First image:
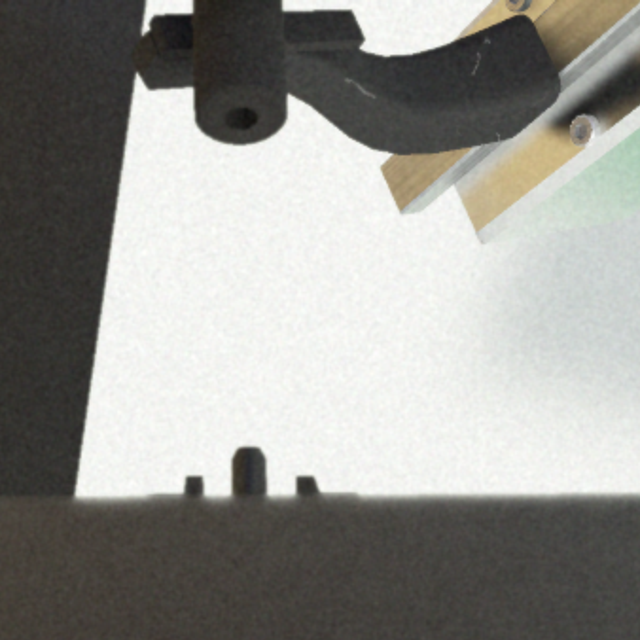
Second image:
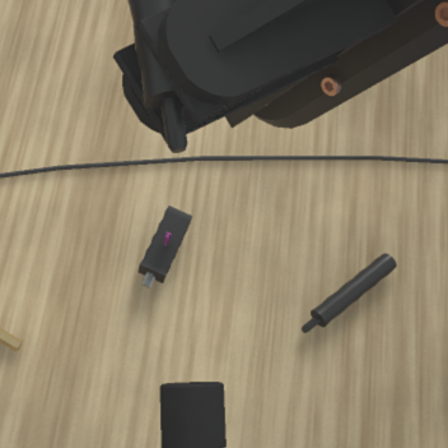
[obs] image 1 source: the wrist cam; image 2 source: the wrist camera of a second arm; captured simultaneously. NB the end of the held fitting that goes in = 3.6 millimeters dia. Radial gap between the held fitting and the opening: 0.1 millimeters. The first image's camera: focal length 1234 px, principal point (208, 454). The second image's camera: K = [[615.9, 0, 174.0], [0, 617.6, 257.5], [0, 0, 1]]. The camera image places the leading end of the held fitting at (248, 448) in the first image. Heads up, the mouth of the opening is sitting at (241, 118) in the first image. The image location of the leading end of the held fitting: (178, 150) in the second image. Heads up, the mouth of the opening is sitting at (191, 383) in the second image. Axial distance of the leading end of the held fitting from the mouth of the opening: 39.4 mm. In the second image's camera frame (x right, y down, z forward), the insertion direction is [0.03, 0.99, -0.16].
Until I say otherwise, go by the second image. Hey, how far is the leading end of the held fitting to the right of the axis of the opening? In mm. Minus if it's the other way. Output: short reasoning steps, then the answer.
Tip at (178, 150), opening at (191, 383)
Gap along the axis ≈ 39.4 mm
Pushed straight in, it lands at (185, 383)
Its miss has a component of 6.2 px left
Scale that way ≈ 6.12 px/mm
Offset = 6.2 / 6.12 = 1.0 mm
Answer: -1.0
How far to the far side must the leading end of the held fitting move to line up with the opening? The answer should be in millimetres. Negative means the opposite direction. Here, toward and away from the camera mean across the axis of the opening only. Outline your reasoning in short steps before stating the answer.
The second image: tip at (178, 150), opening at (191, 383)
The first image: tip at (248, 448), opening at (241, 118)
Let g be the gap along the axis, d the offset away from the second image's camera, and s the offset to the right in the second image
s ≈ -1.0 mm
In the second image it looks 39.4 mm out along the axis: 1.0 g + 0.04 d = 39.4
In the first image it looks -0.2 mm across the axis (right is positive): -0.87 d + 0.49 s = -0.2
Solving: g = 39.4 mm, d = -0.3 mm
Answer: 0.3
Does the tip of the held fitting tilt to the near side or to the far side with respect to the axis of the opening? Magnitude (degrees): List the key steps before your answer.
Tip at (178, 150)
20 mm back along its center line: (160, 41)
If it were straight, that would be at (175, 43)
The difference has a component of 3.3 px to the near side
At about 2.85 px/mm, that's 3.3 / 2.85 = 1.2 mm
Its rear end leans asin(1.2 / 20) = 3° that way, so its tip points to the far side
Answer: Far side, 3°
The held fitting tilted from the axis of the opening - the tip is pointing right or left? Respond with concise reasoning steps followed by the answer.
Tip at (178, 150)
20 mm back along its center line: (160, 41)
If it were straight, that would be at (175, 43)
The difference has a component of 14.7 px left
At about 5.63 px/mm, that's 14.7 / 5.63 = 2.6 mm
Its rear end leans asin(2.6 / 20) = 7° that way, so its tip points right
Answer: Right
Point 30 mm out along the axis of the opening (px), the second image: (186, 204)
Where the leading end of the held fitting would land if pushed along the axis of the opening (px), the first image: (239, 124)
